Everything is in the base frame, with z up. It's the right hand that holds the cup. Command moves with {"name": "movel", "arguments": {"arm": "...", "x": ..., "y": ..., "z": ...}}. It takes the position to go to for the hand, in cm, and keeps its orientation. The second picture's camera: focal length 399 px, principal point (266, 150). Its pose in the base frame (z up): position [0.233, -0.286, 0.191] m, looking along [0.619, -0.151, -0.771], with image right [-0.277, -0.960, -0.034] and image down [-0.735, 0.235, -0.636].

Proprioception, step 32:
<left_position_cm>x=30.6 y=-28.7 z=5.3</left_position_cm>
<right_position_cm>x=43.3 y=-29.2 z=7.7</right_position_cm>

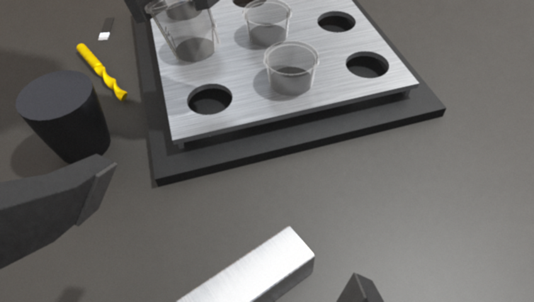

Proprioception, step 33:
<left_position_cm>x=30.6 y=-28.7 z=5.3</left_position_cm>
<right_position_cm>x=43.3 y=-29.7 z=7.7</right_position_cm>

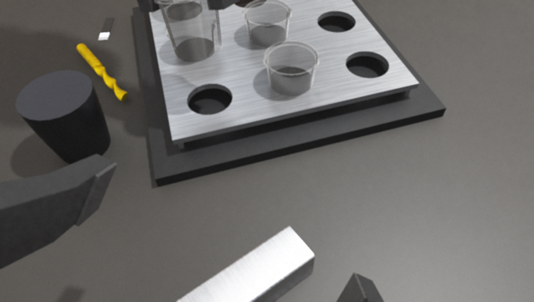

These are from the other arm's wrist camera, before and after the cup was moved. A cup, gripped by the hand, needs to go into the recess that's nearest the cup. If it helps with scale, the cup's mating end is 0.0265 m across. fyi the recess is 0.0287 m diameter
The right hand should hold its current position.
{"name": "movel", "arguments": {"arm": "right", "x": 43.3, "y": -29.7, "z": 7.7}}
